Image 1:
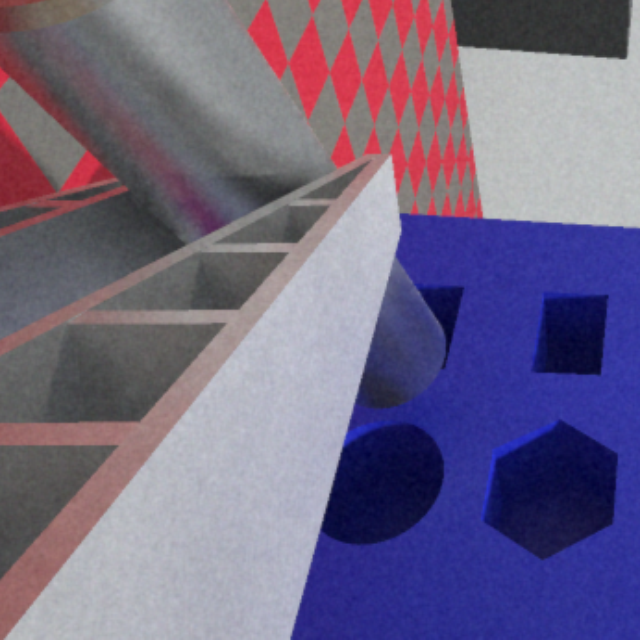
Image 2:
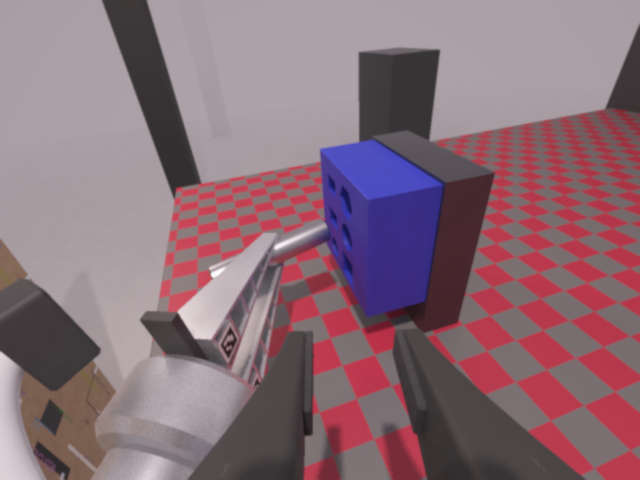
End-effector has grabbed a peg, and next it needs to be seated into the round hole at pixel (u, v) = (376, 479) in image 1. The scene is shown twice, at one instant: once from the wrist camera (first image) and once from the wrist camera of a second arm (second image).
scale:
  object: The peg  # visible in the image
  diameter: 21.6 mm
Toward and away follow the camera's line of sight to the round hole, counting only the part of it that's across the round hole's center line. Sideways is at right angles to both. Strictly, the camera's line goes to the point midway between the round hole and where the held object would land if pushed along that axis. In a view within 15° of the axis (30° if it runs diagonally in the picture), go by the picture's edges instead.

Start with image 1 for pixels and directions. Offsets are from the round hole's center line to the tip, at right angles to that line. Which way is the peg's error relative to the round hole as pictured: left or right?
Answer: Right
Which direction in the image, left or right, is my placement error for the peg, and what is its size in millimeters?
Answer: Right, 9.8 mm
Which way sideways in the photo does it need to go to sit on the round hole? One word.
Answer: left
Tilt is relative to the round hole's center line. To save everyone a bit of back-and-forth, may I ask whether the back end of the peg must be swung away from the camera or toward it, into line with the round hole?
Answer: Away
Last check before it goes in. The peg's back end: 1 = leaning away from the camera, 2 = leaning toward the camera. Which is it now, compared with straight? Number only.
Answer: 2
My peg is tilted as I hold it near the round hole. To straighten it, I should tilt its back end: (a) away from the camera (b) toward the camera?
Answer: a
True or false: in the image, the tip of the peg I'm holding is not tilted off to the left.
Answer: True
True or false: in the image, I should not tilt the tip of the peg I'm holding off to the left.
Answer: False
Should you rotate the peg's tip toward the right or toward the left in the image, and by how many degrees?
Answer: Toward the left, 11°
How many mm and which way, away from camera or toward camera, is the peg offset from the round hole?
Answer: 16.6 mm away from the camera.
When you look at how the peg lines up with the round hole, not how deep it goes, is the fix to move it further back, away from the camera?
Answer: No
